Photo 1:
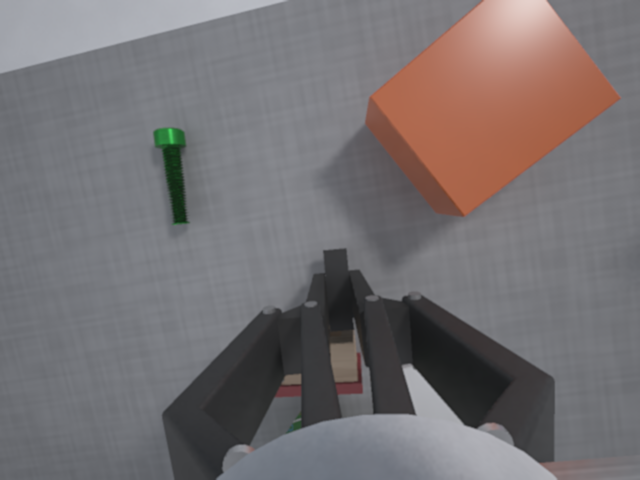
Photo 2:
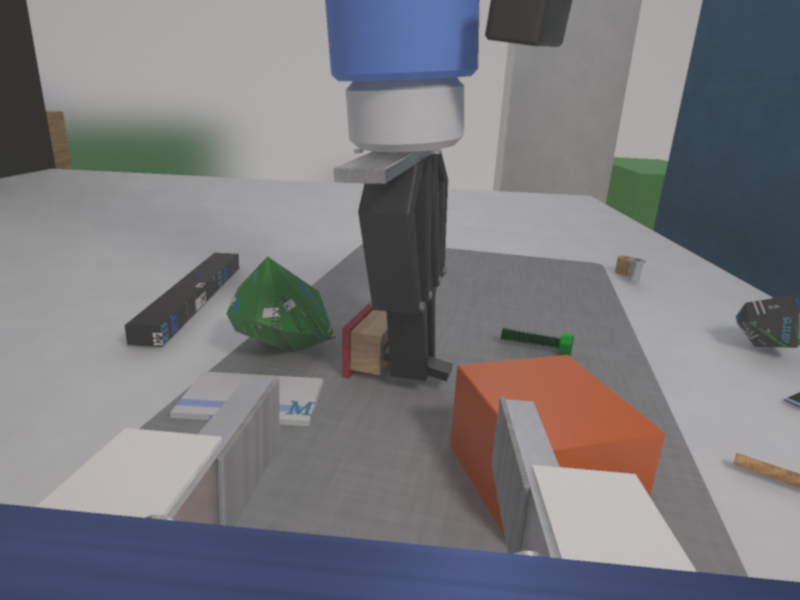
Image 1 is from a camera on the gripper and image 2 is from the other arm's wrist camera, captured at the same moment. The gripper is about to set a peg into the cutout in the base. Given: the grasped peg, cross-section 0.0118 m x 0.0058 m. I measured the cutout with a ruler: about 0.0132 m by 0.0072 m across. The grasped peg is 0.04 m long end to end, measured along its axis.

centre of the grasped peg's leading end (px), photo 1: [342, 329]
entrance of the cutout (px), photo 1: [328, 334]
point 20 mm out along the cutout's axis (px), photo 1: [324, 295]
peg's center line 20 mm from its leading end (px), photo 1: [338, 289]
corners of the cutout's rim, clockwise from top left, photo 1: [315, 332], [341, 330], [341, 336], [314, 337]
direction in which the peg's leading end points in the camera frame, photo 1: [0.09, 0.99, -0.06]
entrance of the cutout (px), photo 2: [387, 346]
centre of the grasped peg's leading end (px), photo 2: [386, 351]
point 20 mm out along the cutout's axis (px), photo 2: [418, 351]
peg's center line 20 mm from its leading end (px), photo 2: [417, 361]
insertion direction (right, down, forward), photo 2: [-0.95, -0.15, 0.27]
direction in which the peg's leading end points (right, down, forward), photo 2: [-0.94, -0.29, 0.20]
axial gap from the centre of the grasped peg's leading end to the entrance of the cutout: 2.0 mm
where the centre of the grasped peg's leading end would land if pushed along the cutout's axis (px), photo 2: [383, 350]
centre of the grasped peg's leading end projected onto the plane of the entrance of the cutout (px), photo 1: [342, 333]
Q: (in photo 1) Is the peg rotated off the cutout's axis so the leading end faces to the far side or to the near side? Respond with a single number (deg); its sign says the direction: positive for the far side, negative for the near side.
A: -9
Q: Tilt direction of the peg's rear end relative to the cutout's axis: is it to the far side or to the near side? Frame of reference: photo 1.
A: far side
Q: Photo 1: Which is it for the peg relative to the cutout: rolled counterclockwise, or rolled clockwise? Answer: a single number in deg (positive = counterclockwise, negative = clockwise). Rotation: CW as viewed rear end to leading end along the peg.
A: 4
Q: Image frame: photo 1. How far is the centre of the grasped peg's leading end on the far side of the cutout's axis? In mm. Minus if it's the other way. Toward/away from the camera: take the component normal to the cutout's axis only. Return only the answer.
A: -0.9
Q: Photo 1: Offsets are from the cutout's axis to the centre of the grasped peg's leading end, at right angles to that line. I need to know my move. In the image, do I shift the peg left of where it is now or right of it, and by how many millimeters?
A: Left of it, 7.2 mm
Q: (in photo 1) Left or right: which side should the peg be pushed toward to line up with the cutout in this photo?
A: left
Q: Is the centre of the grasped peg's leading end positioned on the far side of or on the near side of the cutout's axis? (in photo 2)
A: near side
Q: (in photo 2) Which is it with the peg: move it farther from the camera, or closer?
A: Move it farther from the camera, 6.6 mm.
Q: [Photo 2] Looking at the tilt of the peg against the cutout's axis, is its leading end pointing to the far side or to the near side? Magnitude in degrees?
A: 5° to the near side
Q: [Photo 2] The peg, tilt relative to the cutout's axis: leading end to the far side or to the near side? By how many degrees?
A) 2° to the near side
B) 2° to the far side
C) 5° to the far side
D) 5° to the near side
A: D
